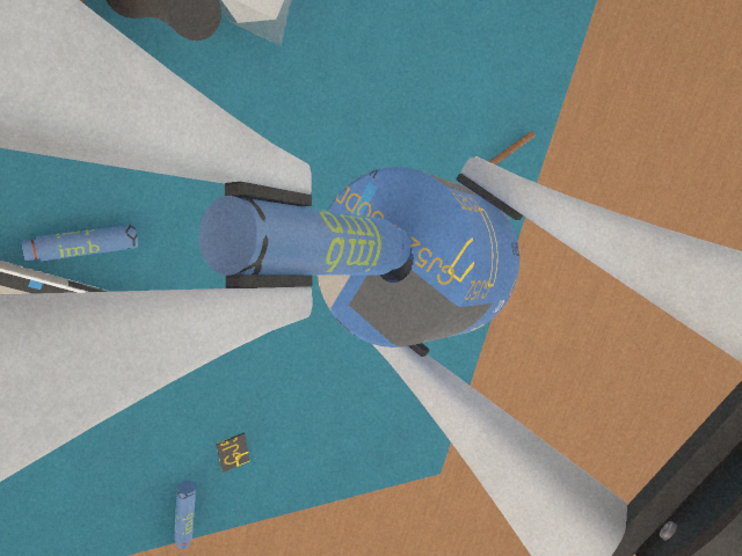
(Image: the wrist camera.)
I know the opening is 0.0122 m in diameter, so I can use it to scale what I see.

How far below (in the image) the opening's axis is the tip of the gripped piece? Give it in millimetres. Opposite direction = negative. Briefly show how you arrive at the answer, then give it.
Leading end at (392, 247), opening at (392, 259)
Gap along the axis ≈ 0.2 mm
Pushed straight in, it lands at (392, 248)
Its miss has a component of 11.6 px up in the image
Scale that way ≈ 3.7 px/mm
Offset = 11.6 / 3.7 = 3.1 mm
Answer: -3.1

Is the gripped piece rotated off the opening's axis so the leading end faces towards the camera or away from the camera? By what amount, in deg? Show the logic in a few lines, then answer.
If it were straight, the gripped piece would be seen about 29° from end-on
It's seen about 30° from end-on
Its tail end leans 30 - 29 = 1° away from the camera, so its leading end points towards the camera
Answer: towards, 1 degree
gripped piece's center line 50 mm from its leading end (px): (268, 238)
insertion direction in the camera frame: [0.50, -0.02, 0.86]
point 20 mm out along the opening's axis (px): (353, 257)
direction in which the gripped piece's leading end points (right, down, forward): [0.52, -0.02, 0.85]
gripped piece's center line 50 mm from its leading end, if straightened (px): (272, 238)
